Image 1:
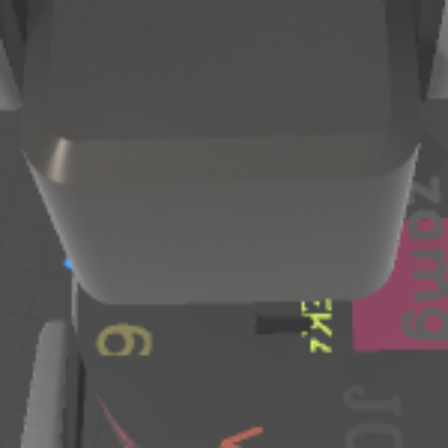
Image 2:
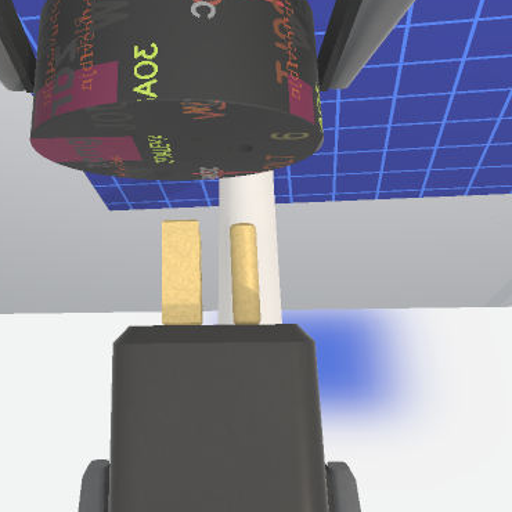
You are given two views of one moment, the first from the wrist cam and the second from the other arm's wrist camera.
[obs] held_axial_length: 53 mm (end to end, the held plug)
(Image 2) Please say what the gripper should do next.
It's lined up and straight, so push it straight in.
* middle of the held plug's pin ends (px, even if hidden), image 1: [238, 238]
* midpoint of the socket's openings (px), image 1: [241, 275]
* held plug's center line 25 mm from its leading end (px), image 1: [230, 149]
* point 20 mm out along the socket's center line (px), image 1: [237, 217]
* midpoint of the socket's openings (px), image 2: [208, 149]
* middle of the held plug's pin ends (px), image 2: [210, 225]
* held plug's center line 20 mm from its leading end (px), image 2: [213, 342]
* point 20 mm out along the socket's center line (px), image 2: [211, 256]
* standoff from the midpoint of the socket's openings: 14.4 mm
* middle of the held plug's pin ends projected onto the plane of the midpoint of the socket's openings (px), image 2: [208, 149]
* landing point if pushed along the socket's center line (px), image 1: [241, 278]
